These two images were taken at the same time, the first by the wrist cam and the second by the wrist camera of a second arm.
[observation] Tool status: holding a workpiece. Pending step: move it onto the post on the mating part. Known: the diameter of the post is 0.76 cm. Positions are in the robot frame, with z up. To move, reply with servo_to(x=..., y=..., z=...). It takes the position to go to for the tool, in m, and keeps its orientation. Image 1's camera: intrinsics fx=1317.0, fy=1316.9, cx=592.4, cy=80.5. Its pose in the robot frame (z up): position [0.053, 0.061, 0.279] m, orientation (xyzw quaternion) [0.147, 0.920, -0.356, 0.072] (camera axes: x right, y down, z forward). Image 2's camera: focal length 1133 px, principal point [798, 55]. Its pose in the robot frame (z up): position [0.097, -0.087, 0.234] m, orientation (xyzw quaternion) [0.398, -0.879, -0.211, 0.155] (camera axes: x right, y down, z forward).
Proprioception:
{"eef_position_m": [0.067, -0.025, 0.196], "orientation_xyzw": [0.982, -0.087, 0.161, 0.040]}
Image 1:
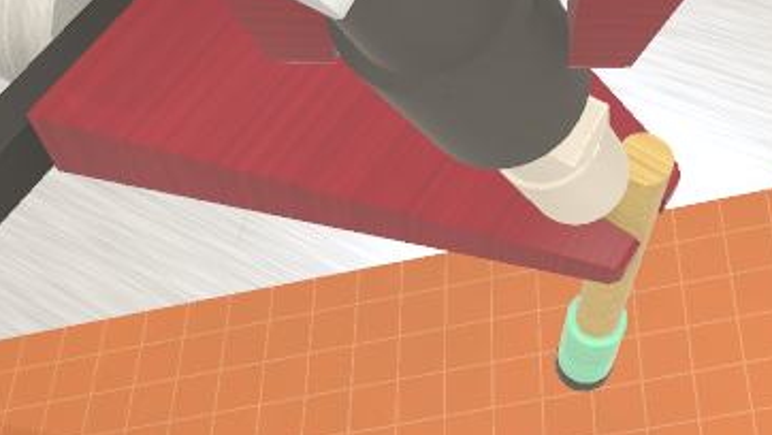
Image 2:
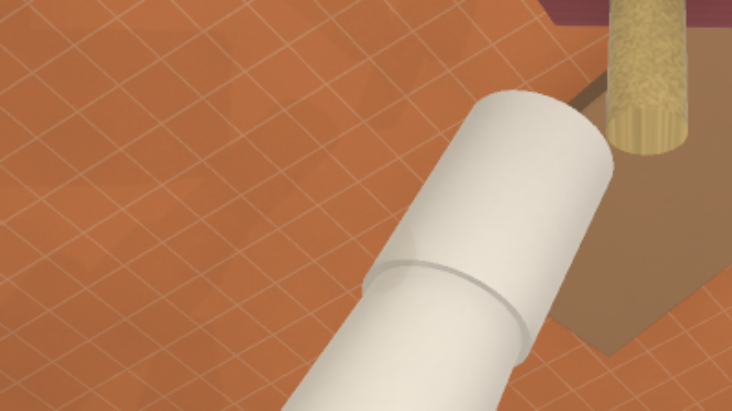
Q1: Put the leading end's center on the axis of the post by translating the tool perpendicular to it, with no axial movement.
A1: servo_to(x=0.057, y=-0.028, z=0.194)

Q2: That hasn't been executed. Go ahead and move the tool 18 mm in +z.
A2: servo_to(x=0.067, y=-0.025, z=0.214)
